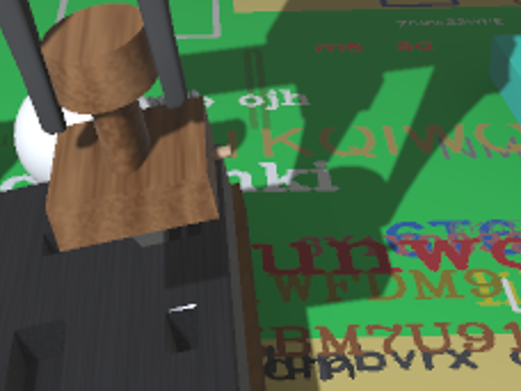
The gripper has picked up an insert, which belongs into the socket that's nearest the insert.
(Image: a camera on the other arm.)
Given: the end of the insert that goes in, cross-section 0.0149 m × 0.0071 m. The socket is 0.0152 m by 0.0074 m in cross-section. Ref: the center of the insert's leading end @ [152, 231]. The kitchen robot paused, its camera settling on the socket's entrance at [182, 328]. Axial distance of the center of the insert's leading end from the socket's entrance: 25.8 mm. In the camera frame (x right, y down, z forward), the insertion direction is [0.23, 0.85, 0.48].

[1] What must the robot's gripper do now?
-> It's lined up and straight, so guide it straight in.
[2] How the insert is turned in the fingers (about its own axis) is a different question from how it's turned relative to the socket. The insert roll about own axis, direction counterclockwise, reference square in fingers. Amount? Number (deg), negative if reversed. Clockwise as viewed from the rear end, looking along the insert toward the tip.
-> 0
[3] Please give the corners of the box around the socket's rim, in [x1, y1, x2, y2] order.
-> [165, 304, 199, 354]
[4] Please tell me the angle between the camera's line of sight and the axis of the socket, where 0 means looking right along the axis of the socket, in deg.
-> 54
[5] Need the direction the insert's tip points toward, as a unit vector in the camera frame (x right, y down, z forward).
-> [0.22, 0.85, 0.48]
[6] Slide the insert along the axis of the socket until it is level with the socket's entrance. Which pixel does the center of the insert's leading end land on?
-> [182, 328]
